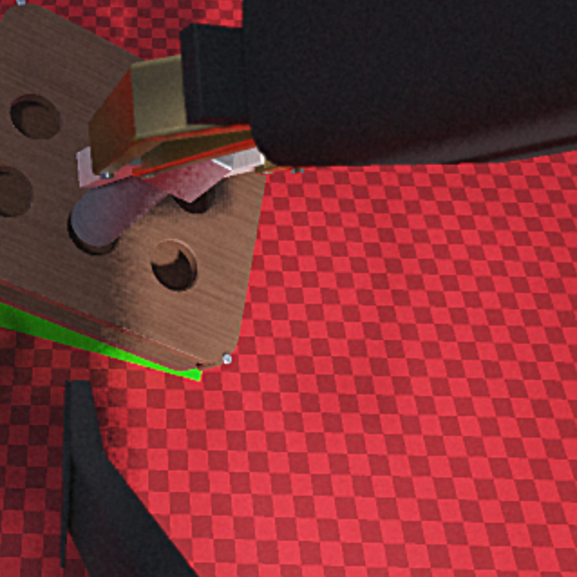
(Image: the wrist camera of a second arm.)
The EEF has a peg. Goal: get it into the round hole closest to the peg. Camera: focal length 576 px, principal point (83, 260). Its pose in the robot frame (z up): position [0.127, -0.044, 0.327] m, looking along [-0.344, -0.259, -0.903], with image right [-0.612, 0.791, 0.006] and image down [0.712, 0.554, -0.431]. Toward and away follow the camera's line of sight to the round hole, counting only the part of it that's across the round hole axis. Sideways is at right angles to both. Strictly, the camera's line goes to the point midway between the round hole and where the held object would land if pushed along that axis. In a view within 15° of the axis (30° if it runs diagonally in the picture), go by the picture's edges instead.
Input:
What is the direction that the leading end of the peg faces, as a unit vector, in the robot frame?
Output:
[0.14, -0.34, -0.93]

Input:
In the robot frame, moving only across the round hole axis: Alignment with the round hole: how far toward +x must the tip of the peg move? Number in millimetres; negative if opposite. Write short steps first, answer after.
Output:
Move to the right ≈ 2.0 mm, along [0.05, 0.94, -0.32]
Move away from the viewer ≈ -1.5 mm, along [-0.99, 0.01, -0.14]
x: 2.0 × 0.05 + -1.5 × -0.99 = 1.6 mm
=> 1.6

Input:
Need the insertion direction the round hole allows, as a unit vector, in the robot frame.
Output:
[0.13, -0.33, -0.94]

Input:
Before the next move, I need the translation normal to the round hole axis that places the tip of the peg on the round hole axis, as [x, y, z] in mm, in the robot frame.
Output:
[1.6, 1.8, -0.4]

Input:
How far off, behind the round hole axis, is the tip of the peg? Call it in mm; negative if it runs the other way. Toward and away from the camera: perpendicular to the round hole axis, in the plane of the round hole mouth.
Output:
1.5

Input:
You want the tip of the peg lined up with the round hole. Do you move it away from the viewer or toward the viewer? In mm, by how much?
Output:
toward, 1.5 mm
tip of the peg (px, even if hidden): (94, 223)
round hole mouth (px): (94, 228)
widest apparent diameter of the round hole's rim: 54 px
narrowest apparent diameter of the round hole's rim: 46 px
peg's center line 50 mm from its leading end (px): (136, 181)
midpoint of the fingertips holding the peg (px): (139, 168)
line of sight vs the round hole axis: 31°
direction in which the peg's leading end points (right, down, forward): [-0.36, 0.32, 0.88]
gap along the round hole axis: 1.4 mm
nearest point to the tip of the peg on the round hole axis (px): (95, 227)
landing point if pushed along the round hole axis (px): (93, 224)
